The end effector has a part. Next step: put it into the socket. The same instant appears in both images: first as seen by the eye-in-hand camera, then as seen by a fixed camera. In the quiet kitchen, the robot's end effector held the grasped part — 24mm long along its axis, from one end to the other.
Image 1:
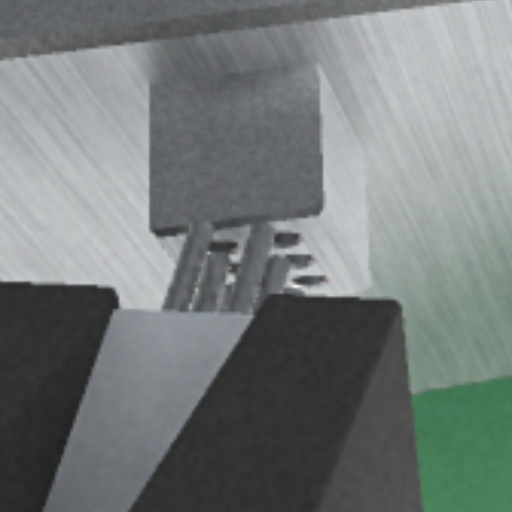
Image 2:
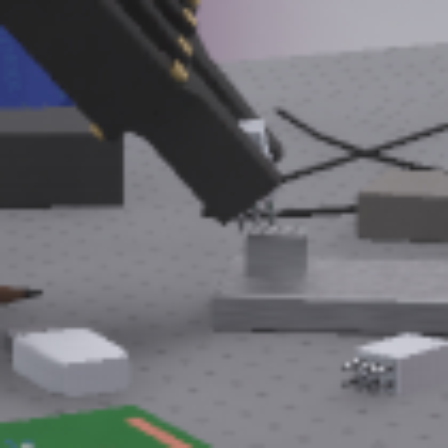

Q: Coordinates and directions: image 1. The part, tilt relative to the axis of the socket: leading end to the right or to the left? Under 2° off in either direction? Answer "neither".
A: Right
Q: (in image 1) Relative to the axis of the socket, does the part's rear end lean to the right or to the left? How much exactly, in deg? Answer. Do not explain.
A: Left, 15.5°
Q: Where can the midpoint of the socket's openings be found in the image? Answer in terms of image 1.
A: (265, 266)
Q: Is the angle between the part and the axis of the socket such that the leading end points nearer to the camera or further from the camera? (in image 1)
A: Further
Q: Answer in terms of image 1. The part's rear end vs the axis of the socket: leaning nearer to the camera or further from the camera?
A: Nearer
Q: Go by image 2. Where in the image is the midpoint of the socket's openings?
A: (277, 231)
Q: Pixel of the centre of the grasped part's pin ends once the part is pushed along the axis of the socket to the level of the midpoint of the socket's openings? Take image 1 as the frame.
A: (249, 237)
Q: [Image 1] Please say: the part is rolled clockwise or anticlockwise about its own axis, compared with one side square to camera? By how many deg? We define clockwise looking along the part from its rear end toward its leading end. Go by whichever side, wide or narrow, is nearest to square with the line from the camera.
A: Anticlockwise, 22.9°
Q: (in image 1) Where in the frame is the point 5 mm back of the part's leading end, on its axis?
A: (226, 334)
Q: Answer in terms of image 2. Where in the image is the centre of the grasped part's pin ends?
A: (257, 224)
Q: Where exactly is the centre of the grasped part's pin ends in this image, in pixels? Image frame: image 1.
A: (249, 259)
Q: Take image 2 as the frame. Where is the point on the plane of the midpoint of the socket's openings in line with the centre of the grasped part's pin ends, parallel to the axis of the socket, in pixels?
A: (257, 230)
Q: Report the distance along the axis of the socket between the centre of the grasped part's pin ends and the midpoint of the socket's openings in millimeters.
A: 1.4 mm
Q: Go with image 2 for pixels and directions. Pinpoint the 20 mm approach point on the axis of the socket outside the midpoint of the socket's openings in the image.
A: (276, 144)
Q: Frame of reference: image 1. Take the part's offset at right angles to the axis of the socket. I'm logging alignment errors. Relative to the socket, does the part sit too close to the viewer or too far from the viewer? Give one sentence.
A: It sits too close to the viewer.
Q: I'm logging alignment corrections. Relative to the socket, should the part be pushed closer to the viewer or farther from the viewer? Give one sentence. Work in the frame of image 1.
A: It should be pushed farther from the viewer.
